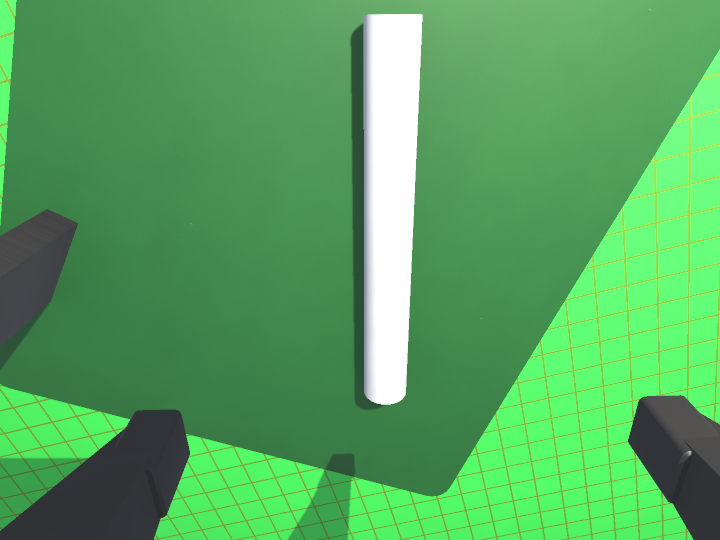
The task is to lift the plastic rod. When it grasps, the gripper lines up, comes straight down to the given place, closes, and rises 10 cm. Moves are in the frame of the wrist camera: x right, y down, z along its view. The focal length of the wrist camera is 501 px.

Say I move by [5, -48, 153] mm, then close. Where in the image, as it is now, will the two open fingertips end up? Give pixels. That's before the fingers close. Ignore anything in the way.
[298, 243] and [481, 238]

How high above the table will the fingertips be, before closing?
23 mm

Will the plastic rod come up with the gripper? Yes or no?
No

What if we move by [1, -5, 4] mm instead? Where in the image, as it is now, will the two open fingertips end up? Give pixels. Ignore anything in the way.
[195, 401] and [623, 389]

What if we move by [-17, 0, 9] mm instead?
[127, 419] and [538, 408]
